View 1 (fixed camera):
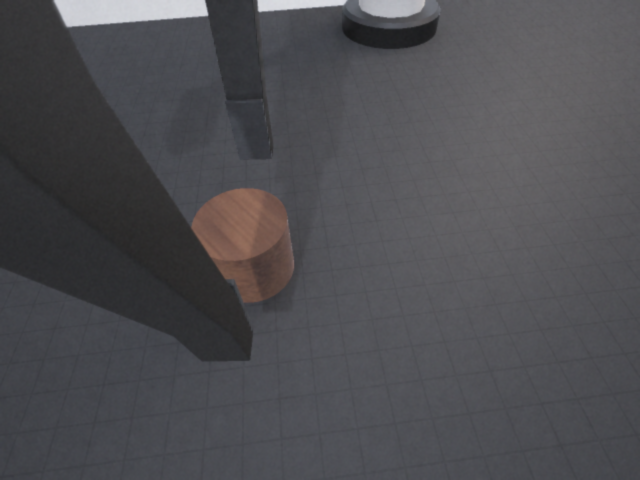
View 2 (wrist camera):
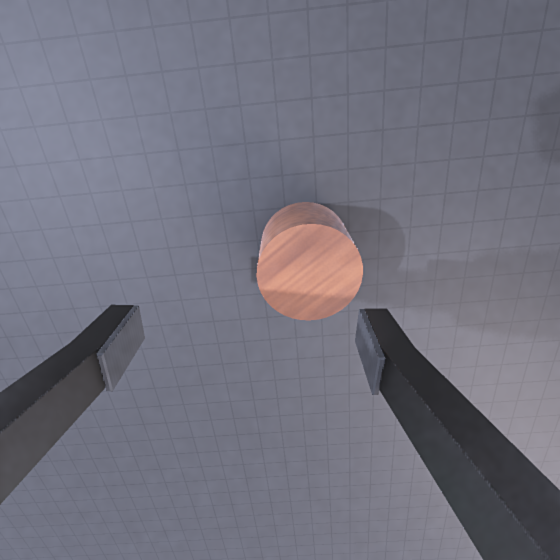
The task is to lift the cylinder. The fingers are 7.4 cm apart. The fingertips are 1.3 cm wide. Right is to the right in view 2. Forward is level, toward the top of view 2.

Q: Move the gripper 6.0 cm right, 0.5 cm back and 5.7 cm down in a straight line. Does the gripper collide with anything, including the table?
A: Yes.
